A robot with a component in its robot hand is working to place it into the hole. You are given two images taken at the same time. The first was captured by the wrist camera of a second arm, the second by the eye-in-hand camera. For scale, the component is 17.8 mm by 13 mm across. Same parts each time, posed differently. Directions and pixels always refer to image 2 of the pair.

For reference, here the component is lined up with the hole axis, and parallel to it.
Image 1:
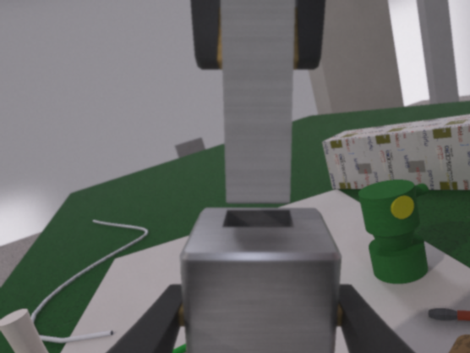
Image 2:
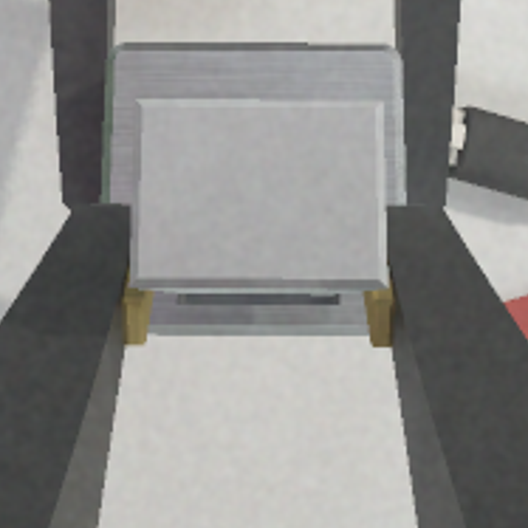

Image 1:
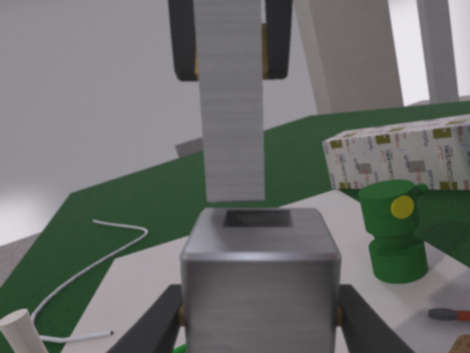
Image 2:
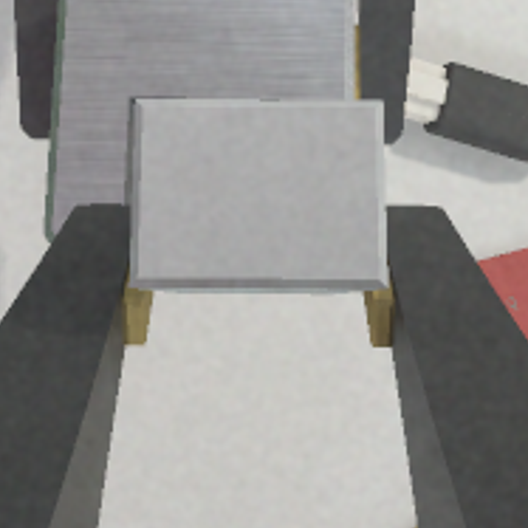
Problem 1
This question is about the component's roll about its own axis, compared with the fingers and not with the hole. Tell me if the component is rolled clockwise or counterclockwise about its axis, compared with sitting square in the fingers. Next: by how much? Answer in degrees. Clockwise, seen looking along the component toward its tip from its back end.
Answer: 0 degrees
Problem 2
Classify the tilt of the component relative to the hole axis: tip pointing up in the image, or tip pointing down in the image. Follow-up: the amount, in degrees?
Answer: 0 degrees
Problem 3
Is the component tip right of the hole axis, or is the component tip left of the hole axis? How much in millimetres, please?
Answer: Right, 6.8 mm

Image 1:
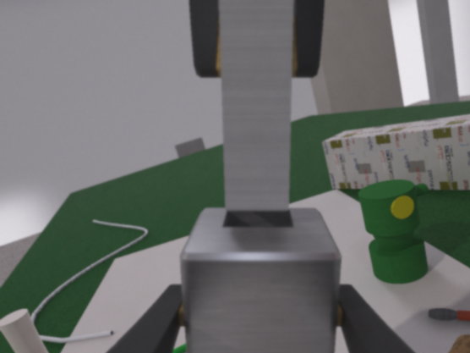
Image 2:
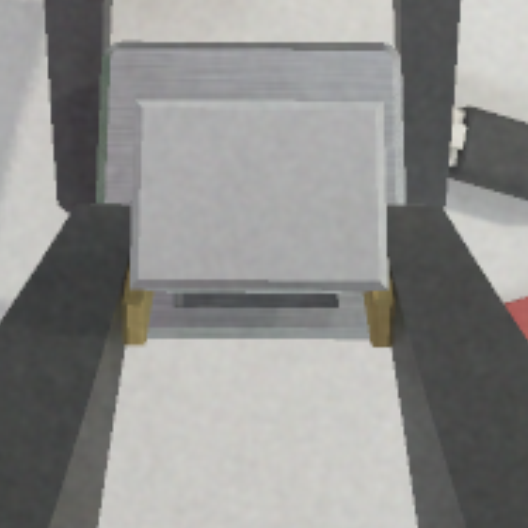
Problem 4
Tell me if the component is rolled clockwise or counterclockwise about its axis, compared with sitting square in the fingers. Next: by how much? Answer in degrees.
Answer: 0 degrees
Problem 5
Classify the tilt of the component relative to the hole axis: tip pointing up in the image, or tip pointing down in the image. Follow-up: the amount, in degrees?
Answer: 0 degrees
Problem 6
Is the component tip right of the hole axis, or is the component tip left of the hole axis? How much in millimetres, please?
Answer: Right, 0.3 mm

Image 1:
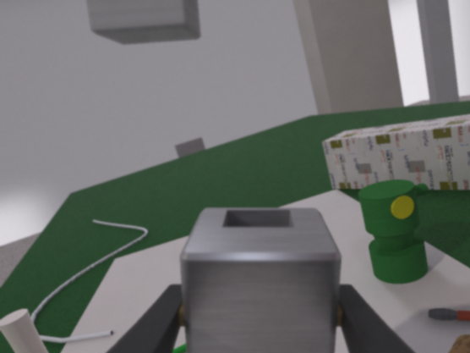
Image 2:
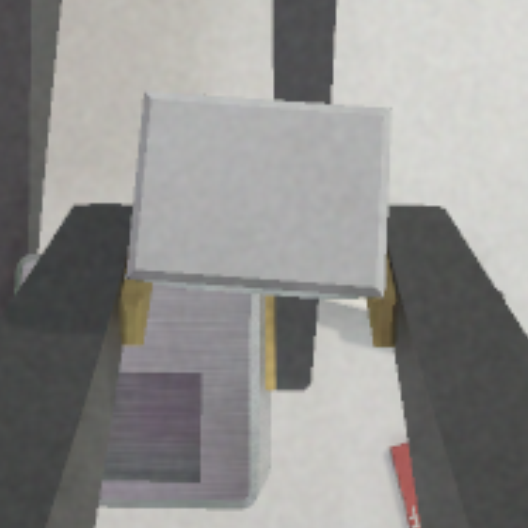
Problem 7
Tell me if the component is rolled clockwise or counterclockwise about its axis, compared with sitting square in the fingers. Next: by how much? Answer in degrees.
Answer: Clockwise, 4 degrees
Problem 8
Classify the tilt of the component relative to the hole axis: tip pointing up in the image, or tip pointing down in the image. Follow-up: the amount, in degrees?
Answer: Up, 3 degrees
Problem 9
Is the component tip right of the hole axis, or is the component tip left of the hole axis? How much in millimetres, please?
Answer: Right, 21.7 mm

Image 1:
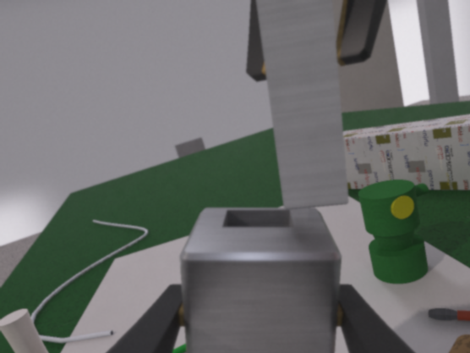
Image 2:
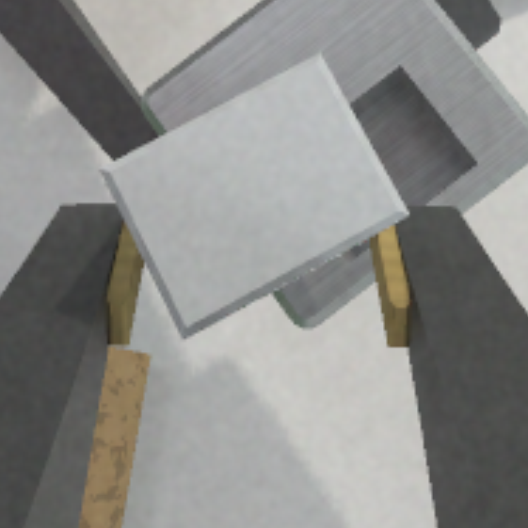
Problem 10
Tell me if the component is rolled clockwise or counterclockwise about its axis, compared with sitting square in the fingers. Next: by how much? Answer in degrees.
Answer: Counterclockwise, 28 degrees
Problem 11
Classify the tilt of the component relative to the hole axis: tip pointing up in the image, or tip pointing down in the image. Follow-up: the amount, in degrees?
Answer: Down, 4 degrees
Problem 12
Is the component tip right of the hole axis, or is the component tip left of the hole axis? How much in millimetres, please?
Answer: Left, 14.4 mm

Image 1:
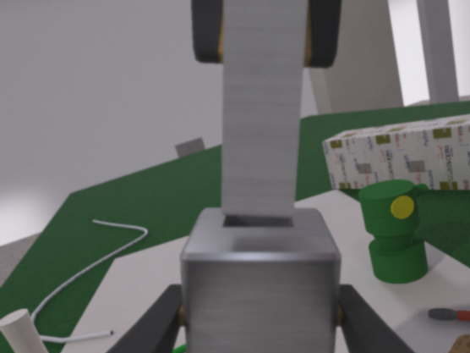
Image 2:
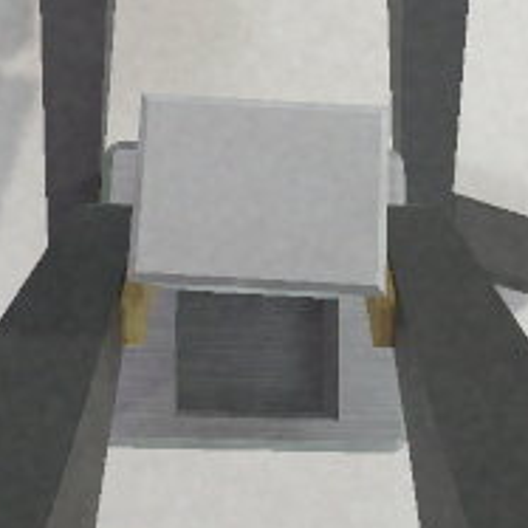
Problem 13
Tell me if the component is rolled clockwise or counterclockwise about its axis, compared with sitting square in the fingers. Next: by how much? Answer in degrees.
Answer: Clockwise, 3 degrees
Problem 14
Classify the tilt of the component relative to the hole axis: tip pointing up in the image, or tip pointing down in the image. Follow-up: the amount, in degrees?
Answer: Up, 2 degrees
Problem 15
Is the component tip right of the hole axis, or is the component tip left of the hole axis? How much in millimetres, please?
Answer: Right, 0.1 mm
